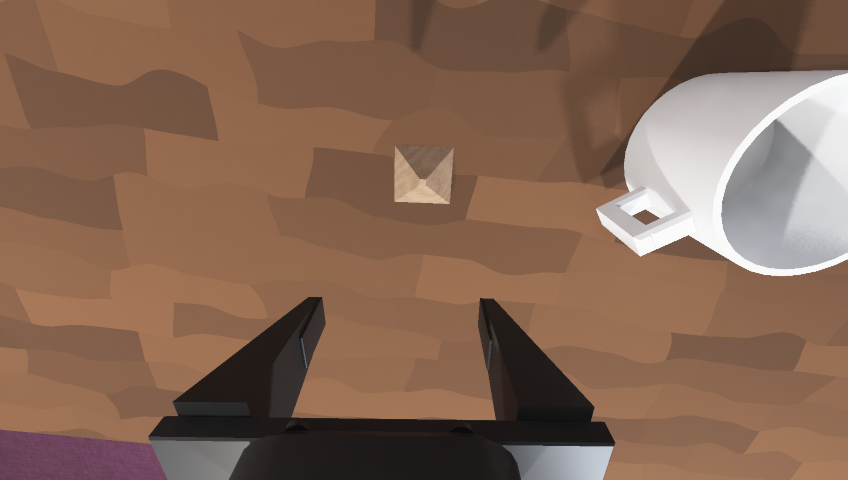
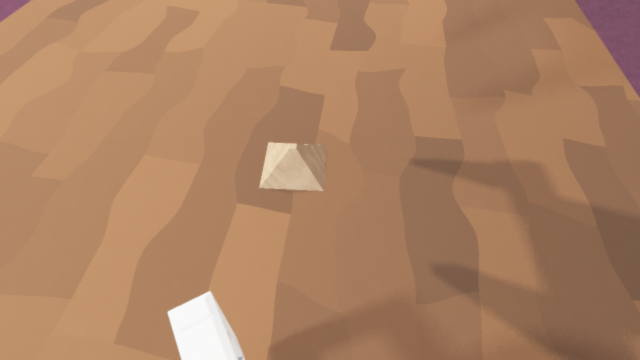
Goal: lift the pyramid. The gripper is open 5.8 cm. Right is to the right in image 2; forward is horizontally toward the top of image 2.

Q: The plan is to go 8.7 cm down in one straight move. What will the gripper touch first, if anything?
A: Nothing
